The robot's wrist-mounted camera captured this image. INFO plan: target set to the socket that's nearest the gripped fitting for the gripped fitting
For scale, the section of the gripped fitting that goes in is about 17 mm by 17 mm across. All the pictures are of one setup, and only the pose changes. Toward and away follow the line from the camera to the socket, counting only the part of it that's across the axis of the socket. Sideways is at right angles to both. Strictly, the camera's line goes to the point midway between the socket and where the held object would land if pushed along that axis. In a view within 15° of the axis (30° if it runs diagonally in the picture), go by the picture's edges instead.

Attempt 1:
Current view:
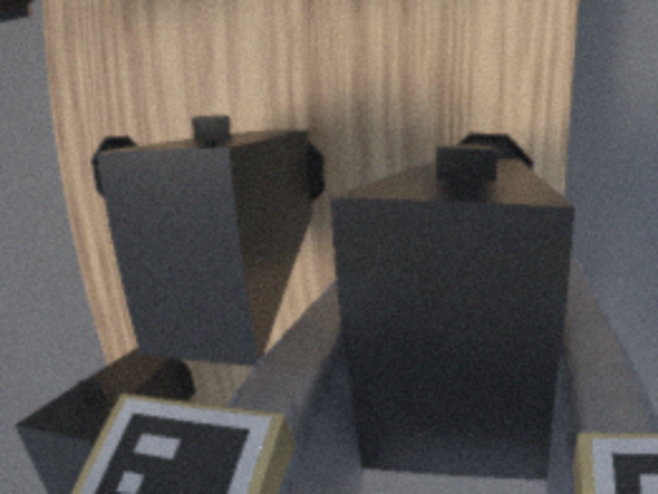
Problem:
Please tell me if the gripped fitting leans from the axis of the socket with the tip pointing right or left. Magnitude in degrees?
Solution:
0°

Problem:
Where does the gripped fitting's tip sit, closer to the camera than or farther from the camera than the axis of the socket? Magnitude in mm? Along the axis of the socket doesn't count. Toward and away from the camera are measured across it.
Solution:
0.0 mm

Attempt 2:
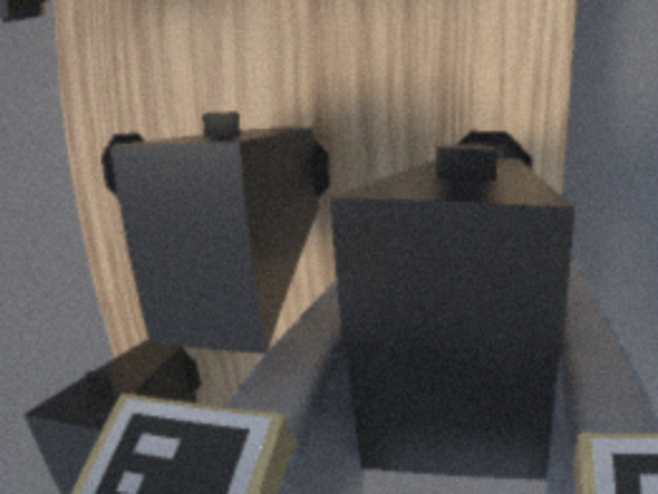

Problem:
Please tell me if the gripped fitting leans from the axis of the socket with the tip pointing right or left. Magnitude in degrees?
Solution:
0°

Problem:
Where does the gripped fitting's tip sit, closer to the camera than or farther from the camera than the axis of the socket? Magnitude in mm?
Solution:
closer, 0.3 mm

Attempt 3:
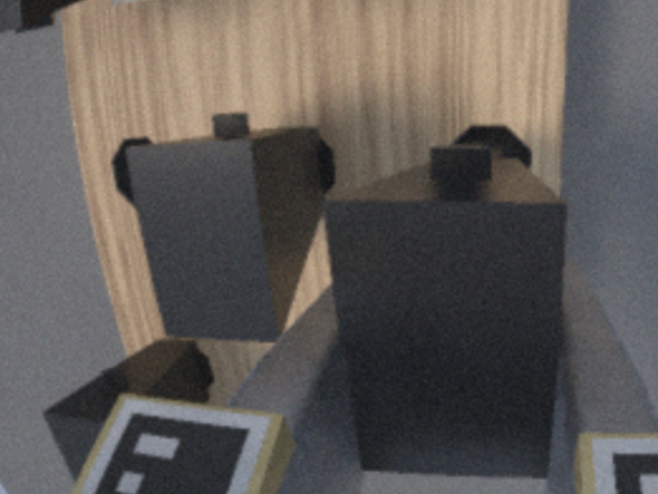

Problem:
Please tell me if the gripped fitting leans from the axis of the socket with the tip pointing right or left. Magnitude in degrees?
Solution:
0°

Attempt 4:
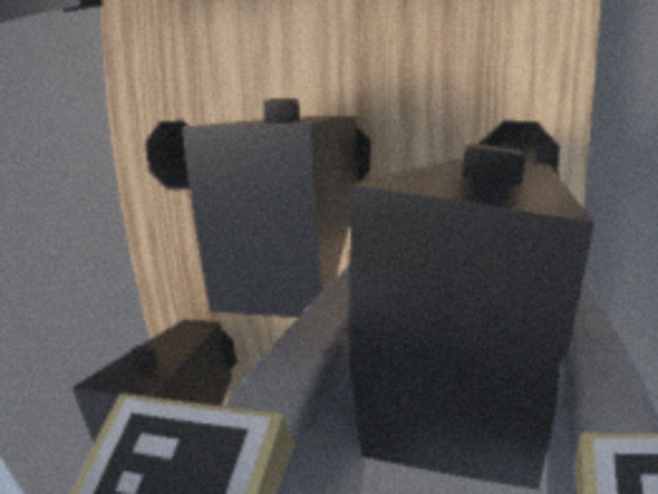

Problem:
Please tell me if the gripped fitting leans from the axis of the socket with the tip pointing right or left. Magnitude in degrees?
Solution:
right, 5°

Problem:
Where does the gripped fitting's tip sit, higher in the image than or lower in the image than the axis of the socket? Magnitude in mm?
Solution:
higher, 0.2 mm

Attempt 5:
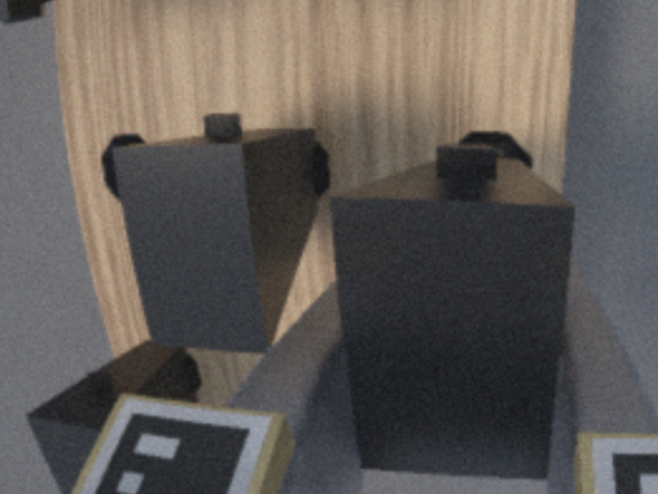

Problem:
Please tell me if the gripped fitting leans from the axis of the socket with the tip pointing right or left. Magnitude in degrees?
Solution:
0°

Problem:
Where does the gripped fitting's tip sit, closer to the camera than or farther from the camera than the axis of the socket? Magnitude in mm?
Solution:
closer, 0.4 mm

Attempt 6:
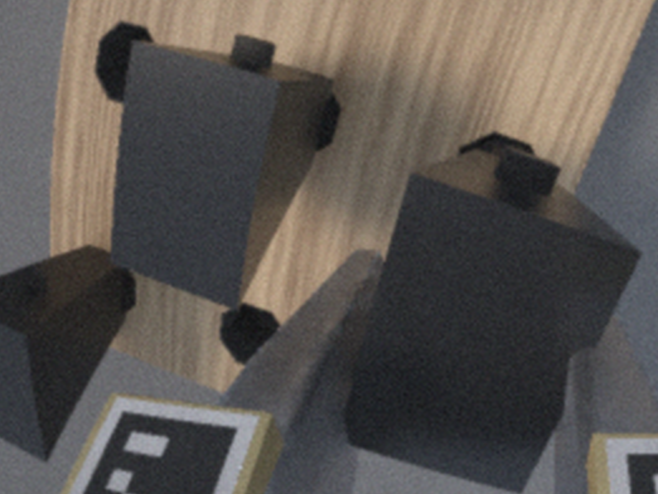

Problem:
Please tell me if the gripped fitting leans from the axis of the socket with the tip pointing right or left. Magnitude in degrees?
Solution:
0°

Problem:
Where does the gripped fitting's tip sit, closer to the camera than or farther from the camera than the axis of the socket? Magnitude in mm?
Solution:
closer, 0.1 mm

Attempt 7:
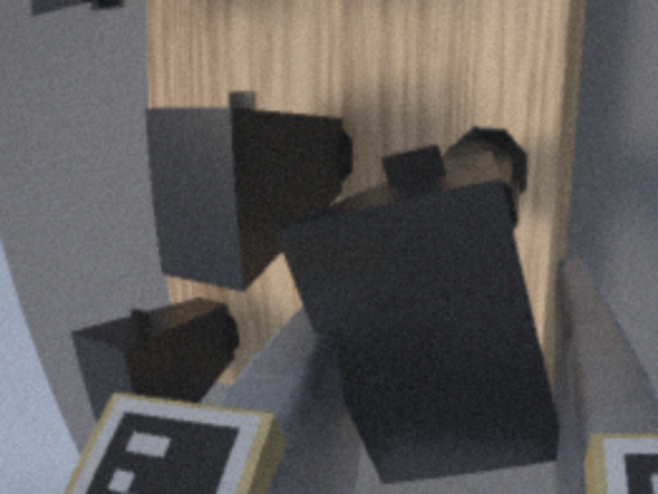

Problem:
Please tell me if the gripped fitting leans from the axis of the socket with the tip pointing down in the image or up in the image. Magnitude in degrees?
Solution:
up, 12°

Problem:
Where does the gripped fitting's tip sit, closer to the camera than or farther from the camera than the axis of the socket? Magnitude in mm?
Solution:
closer, 2.4 mm

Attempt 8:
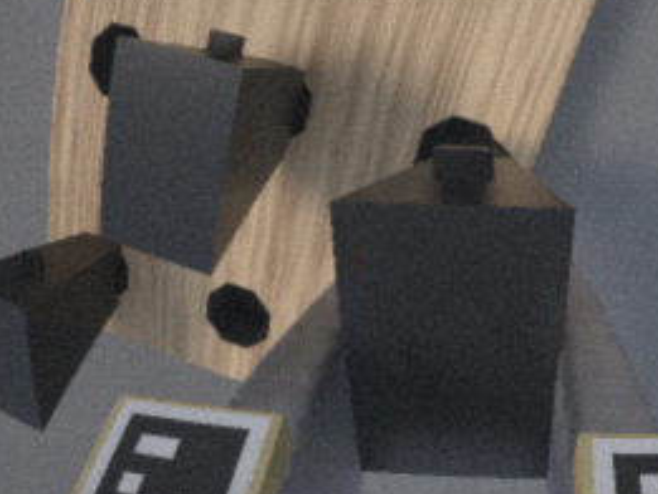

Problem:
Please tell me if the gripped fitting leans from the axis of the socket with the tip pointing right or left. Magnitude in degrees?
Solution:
left, 2°
